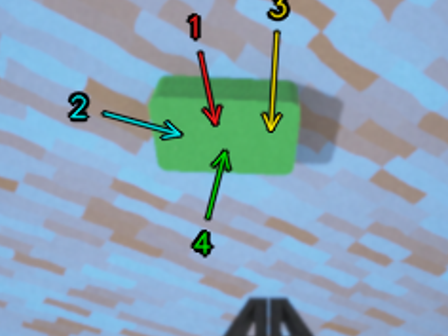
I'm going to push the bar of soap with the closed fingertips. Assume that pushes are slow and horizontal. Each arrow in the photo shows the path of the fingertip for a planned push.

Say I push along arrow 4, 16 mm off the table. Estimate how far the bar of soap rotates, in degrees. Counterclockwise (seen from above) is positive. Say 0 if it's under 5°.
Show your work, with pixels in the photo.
The push goes from [207, 217] to [224, 152].
In the photo, it goes mostly up.
The center of mass is at [227, 126]. Projected to the push's height, it's at [226, 132].
The push's line passes through the center of mass.
Pushing up, through the center of mass, slides it with almost no turn.
Answer: 0
